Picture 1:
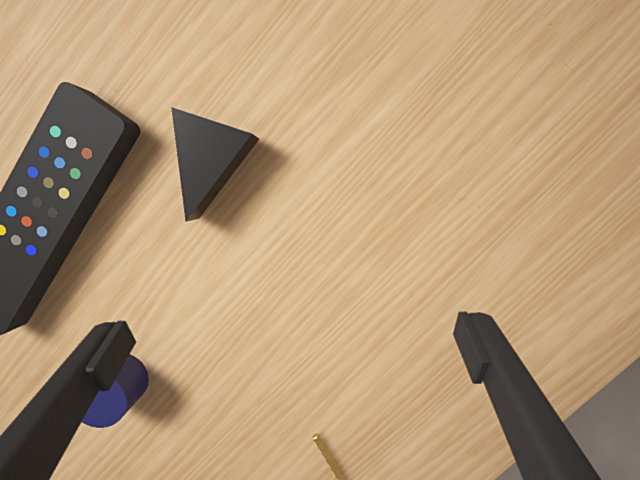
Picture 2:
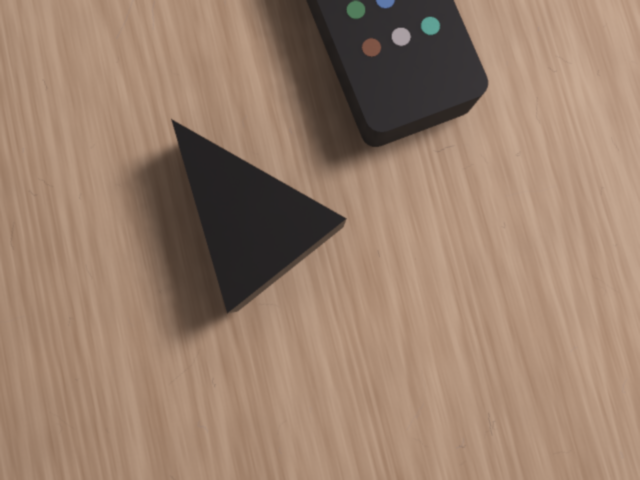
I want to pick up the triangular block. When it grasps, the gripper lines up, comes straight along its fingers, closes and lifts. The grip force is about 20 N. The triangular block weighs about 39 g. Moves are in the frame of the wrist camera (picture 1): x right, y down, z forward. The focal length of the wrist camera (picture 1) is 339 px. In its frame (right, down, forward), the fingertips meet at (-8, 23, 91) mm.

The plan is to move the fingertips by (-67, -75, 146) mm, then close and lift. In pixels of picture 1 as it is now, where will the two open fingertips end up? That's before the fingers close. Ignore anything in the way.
(151, 168) and (274, 163)

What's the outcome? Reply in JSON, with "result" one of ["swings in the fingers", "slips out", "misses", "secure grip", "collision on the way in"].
{"result": "secure grip"}

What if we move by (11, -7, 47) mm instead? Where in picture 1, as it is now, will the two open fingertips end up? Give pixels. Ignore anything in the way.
(222, 281) and (435, 275)

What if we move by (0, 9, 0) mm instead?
(132, 362) and (454, 355)

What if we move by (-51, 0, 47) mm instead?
(71, 299) and (281, 293)
